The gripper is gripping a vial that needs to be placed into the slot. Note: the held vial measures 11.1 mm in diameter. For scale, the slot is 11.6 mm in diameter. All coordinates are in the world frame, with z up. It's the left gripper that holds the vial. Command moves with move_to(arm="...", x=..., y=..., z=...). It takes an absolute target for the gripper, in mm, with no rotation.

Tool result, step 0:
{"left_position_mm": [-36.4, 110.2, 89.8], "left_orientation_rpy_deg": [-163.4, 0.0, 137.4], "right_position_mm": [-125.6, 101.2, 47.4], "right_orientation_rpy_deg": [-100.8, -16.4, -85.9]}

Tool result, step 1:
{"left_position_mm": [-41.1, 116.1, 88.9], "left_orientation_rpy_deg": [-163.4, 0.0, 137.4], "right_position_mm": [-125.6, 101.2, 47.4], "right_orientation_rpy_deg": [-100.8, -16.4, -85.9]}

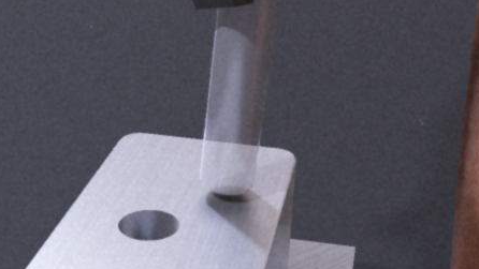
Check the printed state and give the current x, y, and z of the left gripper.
[-41.1, 116.1, 88.9]

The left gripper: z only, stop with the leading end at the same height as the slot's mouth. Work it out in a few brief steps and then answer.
Now at [-41.1, 116.1, 88.9]
Move by [0.0, 0.0, -2.2]
x: -41.1 + 0.0 = -41.1
y: 116.1 + 0.0 = 116.1
z: 88.9 - 2.2 = 86.7
Final answer: move_to(arm="left", x=-41.1, y=116.1, z=86.7)

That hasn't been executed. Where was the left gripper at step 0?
[-36.4, 110.2, 89.8]

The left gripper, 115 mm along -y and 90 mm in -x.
move_to(arm="left", x=-131.1, y=1.1, z=88.9)
